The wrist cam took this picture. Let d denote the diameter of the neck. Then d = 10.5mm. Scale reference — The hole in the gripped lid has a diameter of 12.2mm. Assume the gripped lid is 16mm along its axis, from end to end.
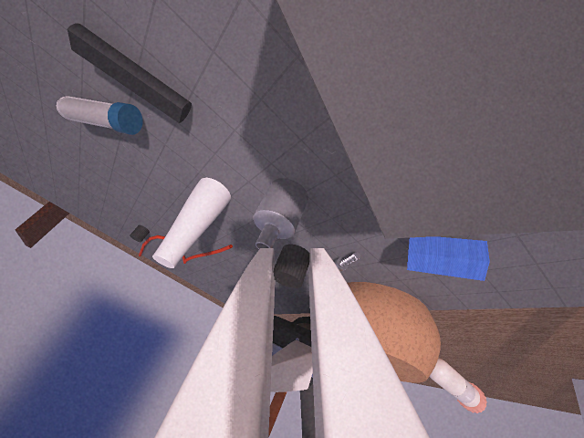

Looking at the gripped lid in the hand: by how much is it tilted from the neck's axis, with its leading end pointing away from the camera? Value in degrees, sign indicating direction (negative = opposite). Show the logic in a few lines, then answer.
If it were straight, the gripped lid would be seen about 62° from end-on
It's seen about 61° from end-on
Its tail end leans 62 - 61 = 1° toward the camera, so its leading end points away from the camera
So: 1

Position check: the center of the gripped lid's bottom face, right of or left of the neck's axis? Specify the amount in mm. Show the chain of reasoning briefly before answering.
Leading end at [296, 253], neck at [263, 247]
Gap along the axis ≈ 6.8 mm
Pushed straight on, it lands at [300, 242]
Its miss has a component of 32.6 px right
Scale that way ≈ 1.73 px/mm
Offset = 32.6 / 1.73 = 18.8 mm
So: Right, 18.8 mm

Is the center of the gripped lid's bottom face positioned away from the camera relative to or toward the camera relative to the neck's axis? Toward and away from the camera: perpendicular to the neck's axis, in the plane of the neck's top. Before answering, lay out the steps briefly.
Leading end at [296, 253], neck at [263, 247]
Gap along the axis ≈ 6.8 mm
Pushed straight on, it lands at [300, 242]
Its miss has a component of 19.4 px toward the camera
Scale that way ≈ 0.83 px/mm
Offset = 19.4 / 0.83 = 23.4 mm
So: Toward
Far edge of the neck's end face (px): [261, 250]
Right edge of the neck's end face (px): [270, 250]
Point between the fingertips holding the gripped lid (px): [292, 257]
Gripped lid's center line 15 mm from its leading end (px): [287, 278]
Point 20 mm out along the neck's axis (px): [249, 275]
